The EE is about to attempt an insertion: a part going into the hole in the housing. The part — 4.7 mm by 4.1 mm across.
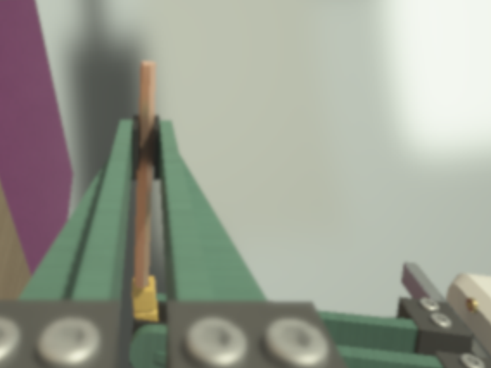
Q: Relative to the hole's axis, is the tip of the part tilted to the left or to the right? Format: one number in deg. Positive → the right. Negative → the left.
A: -6

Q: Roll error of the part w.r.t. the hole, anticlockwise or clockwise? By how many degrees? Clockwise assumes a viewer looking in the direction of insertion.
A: Hard to tell from this view: somewhere between 7° clockwise and 39° anticlockwise. A closer look or another angle would help.

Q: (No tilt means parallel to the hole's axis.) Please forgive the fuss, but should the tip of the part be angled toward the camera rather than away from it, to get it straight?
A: Yes

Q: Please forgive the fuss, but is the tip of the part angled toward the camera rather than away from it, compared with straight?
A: No

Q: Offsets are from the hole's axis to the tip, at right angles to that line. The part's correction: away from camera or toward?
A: Away from the camera.
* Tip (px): (141, 284)
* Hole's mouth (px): (143, 284)
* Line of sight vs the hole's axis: 57°
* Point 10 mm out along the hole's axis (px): (140, 255)
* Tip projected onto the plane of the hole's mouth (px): (142, 292)
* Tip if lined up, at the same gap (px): (142, 276)
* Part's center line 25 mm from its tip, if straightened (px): (134, 210)
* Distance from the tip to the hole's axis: 4 mm
